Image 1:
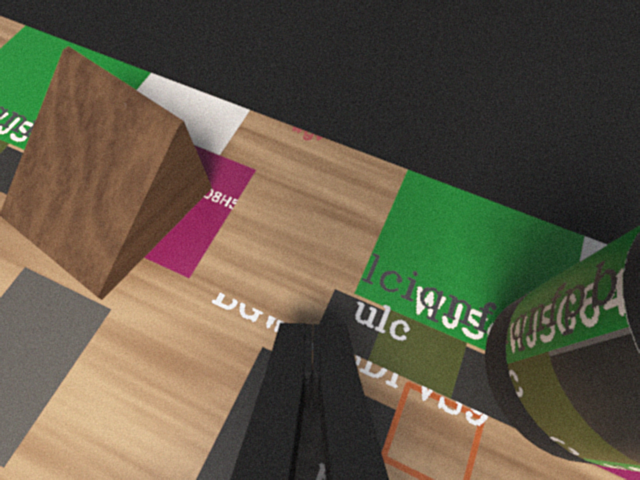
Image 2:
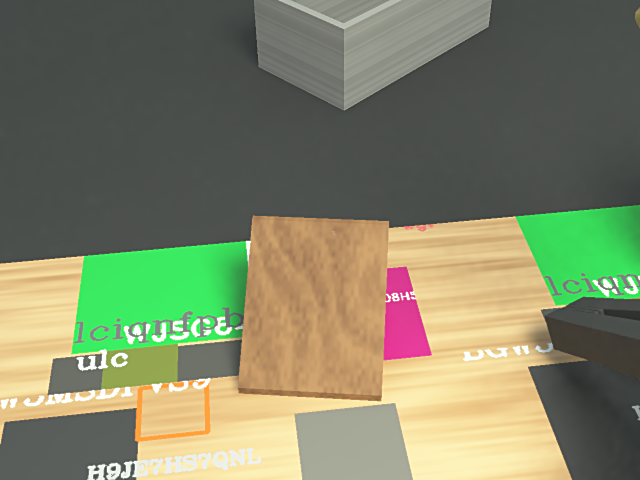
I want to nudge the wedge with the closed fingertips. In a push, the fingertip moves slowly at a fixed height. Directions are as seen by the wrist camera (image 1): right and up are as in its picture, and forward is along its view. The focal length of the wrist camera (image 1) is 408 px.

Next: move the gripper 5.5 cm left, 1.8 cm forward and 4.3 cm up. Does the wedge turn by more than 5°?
No.

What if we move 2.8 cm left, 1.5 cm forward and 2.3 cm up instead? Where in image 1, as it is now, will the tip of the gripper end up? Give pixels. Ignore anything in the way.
[224, 252]

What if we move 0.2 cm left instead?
[305, 340]

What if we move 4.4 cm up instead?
[312, 178]

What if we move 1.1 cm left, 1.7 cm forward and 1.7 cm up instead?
[279, 272]
